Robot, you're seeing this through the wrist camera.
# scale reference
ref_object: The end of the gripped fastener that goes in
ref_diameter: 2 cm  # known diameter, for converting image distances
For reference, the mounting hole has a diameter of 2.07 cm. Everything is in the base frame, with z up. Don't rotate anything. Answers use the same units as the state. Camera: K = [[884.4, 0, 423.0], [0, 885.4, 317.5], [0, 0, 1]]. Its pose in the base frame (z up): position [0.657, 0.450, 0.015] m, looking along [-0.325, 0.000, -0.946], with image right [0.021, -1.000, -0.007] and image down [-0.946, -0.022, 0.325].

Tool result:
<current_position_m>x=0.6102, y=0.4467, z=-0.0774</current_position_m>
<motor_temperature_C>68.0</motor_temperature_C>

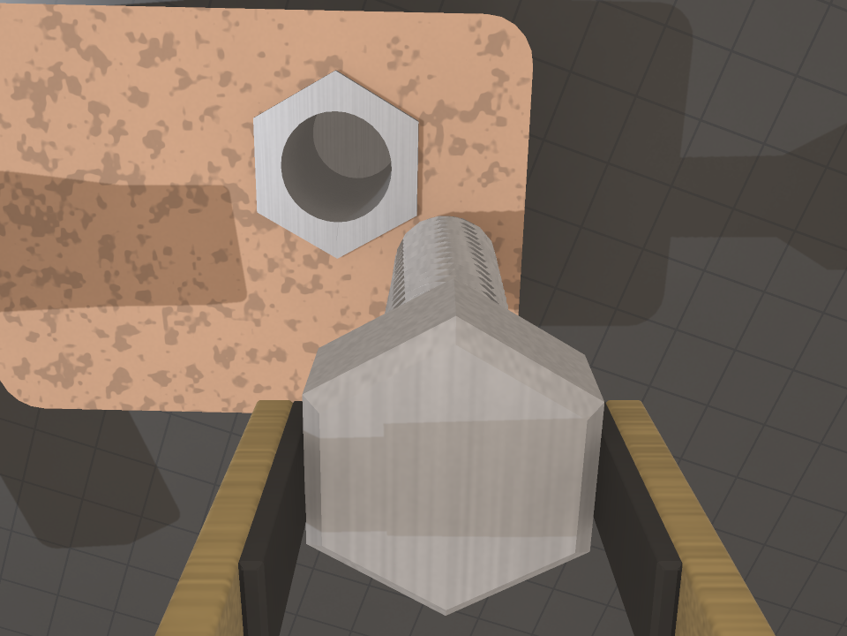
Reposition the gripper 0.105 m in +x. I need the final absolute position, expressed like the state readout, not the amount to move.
x=0.7152, y=0.4467, z=-0.0774
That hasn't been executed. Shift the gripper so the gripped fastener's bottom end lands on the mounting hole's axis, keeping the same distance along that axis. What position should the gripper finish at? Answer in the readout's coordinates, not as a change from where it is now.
x=0.6282, y=0.4676, z=-0.0774
